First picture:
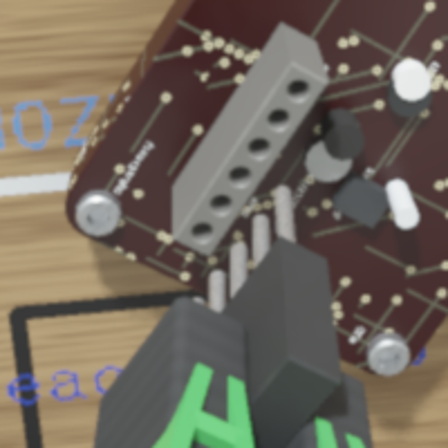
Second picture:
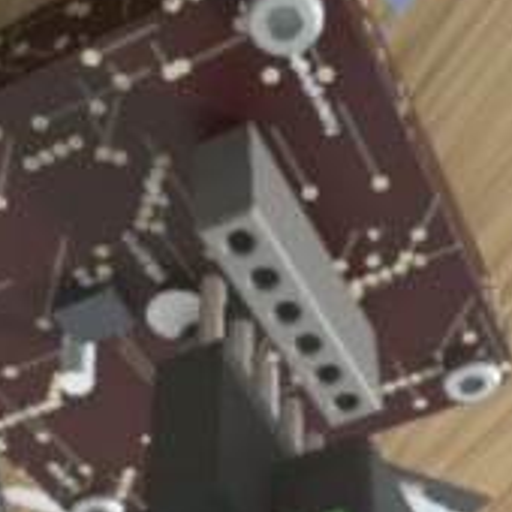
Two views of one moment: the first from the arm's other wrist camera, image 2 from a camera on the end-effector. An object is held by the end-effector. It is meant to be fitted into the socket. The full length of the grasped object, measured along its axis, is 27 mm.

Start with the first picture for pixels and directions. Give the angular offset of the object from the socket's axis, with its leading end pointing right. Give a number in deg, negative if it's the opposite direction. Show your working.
Leading end at (228, 263)
10 mm back along its center line: (228, 329)
If it were straight, that would be at (233, 323)
The difference has a component of 6.0 px left
At about 8.67 px/mm, that's 6.0 / 8.67 = 0.7 mm
Its tail end leans asin(0.7 / 10) = 4° that way, so its leading end points right
Answer: 4

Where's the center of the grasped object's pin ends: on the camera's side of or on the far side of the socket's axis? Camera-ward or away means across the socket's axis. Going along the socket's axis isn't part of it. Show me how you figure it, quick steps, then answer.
The first picture: leading end at (228, 263), socket at (249, 163)
The second picture: leading end at (277, 386), socket at (296, 329)
Let g be the gap along the axis, d the offset away from the first picture's camera, and s the offset to the right in the first picture
s ≈ -4.2 mm
In the first picture it looks 11.4 mm out along the axis: 0.56 g + 0.83 d + 0.02 s = 11.4
In the second picture it looks 5.0 mm out along the axis: 0.71 g - 0.36 d + 0.61 s = 5.0
Solving: g = 13.2 mm, d = 5.0 mm
Answer: Far side

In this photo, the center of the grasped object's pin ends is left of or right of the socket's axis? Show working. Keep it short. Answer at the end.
Leading end at (228, 263), socket at (249, 163)
Gap along the axis ≈ 13.2 mm
Pushed straight in, it lands at (223, 198)
Its miss has a component of 30.2 px left
Scale that way ≈ 7.17 px/mm
Offset = 30.2 / 7.17 = 4.2 mm
Answer: Left

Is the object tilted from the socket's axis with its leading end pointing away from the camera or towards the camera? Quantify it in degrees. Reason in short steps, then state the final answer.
If it were straight, the object would be seen about 39° from end-on
It's seen about 44° from end-on
Its tail end leans 44 - 39 = 5° away from the camera, so its leading end points towards the camera
Answer: Towards, 5 deg
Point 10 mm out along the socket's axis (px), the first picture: (255, 208)
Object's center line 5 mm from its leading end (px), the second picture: (277, 423)
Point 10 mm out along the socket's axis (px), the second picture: (301, 403)
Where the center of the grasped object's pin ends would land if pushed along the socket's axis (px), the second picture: (272, 286)
